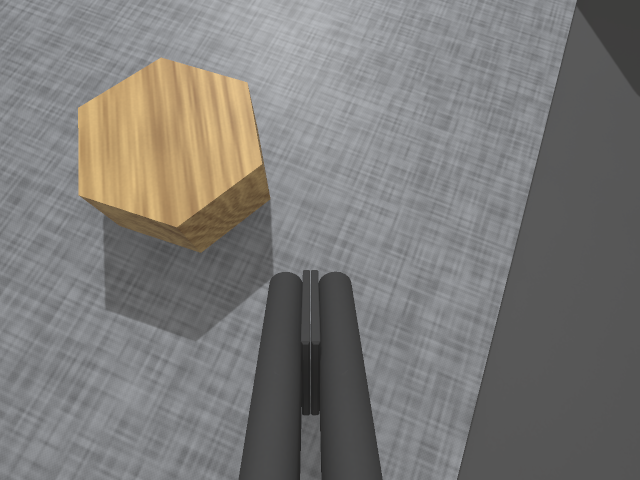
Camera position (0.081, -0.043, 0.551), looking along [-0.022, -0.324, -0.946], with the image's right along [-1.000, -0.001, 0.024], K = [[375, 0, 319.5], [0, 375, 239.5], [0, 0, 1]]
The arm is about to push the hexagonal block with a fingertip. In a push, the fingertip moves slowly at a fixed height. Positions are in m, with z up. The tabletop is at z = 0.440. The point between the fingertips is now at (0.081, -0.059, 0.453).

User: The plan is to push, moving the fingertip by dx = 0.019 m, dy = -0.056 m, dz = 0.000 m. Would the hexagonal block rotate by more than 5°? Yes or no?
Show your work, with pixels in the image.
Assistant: The push goes from (310, 304) to (251, 122).
In the image, it goes mostly up.
The center of mass is at (181, 156). Projected to the push's height, it's at (178, 152).
The push's line passes right of the center of mass.
Pushing up, right of the center of mass, turns it counterclockwise.
Answer: Yes
